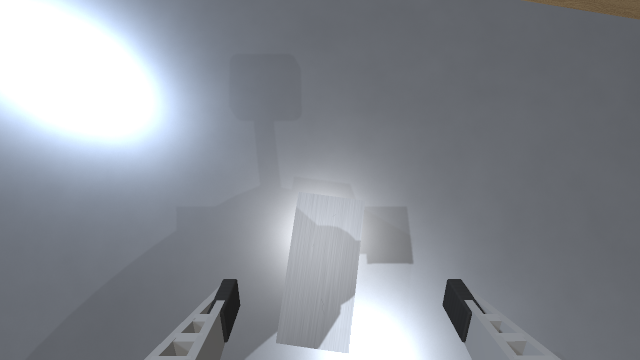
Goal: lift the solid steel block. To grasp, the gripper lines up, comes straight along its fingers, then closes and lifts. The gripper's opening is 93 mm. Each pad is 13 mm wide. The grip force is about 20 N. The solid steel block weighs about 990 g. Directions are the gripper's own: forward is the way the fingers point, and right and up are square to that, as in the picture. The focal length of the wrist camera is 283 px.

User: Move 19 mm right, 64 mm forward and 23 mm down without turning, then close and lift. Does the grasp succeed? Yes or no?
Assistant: No

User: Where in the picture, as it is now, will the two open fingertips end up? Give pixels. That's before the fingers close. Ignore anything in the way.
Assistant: (294, 253) and (428, 253)
